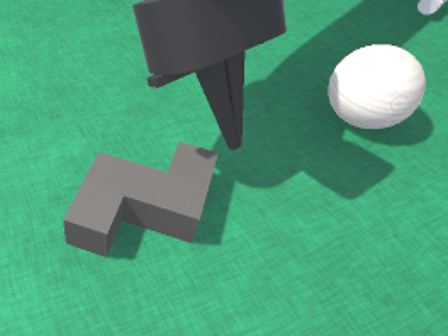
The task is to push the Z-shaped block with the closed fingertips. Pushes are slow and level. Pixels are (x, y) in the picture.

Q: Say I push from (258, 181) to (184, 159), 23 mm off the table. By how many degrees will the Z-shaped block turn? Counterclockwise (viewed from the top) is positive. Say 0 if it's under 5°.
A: 19
